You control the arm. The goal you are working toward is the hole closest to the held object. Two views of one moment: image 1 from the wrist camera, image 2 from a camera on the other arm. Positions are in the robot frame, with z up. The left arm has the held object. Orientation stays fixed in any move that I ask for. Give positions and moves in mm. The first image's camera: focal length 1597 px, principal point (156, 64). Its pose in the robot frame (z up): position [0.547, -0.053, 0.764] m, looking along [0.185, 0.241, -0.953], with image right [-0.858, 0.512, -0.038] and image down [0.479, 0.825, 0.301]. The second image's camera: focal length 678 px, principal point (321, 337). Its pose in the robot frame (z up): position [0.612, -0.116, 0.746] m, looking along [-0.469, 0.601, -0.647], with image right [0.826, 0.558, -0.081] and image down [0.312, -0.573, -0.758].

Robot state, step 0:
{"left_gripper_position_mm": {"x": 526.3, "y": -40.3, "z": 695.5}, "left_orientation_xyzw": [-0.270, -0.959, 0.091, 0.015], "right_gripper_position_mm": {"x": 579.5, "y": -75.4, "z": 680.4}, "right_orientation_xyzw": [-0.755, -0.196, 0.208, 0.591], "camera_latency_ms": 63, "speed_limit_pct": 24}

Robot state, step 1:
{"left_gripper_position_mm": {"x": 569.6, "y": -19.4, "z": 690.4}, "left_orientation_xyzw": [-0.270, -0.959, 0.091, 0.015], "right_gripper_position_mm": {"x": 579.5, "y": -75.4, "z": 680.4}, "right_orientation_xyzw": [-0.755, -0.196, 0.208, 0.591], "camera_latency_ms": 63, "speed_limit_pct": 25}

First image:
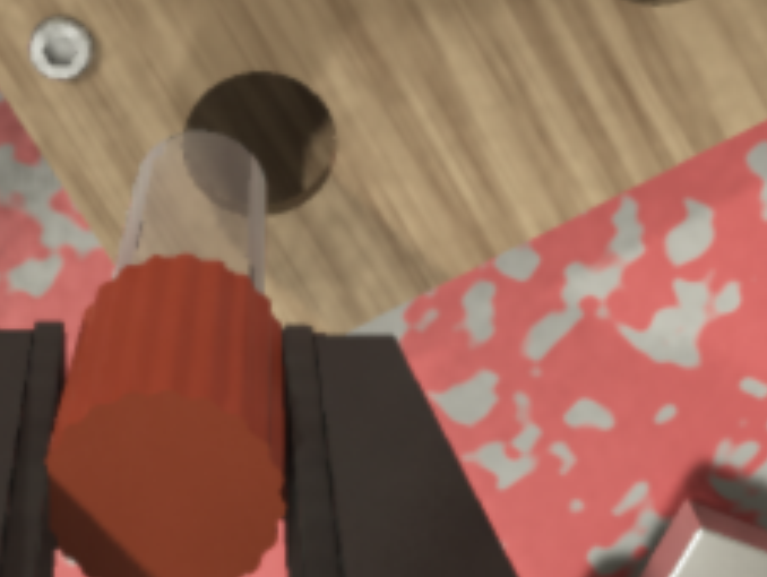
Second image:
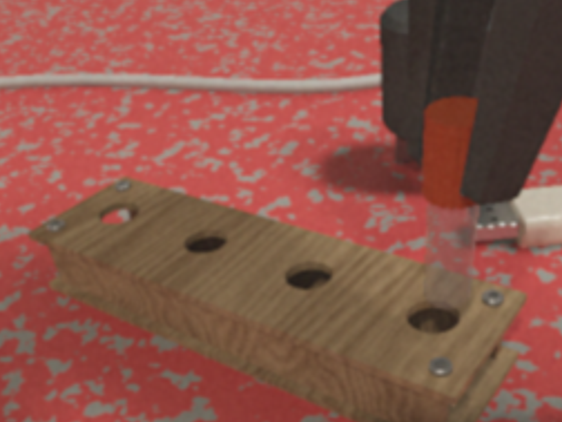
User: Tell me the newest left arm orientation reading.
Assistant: [-0.270, -0.959, 0.091, 0.015]
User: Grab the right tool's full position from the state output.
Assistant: {"x": 579.5, "y": -75.4, "z": 680.4}
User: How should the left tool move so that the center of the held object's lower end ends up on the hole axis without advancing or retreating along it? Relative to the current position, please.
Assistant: {"x": -3.6, "y": 2.0, "z": 0.0}
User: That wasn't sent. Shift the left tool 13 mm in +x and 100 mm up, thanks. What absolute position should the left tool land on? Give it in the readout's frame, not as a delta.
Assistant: {"x": 582.6, "y": -19.4, "z": 790.4}
